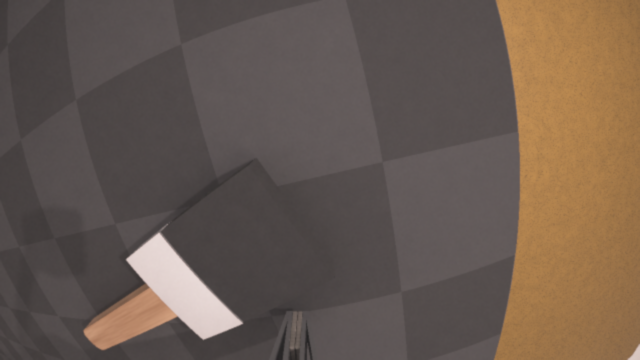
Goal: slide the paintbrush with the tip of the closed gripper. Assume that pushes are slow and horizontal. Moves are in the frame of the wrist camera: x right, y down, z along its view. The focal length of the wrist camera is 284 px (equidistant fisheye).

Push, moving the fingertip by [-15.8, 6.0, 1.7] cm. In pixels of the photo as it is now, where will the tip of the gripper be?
[89, 348]

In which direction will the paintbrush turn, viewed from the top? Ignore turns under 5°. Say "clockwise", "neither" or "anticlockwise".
neither

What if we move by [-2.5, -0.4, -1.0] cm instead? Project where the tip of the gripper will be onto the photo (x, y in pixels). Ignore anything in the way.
[235, 320]
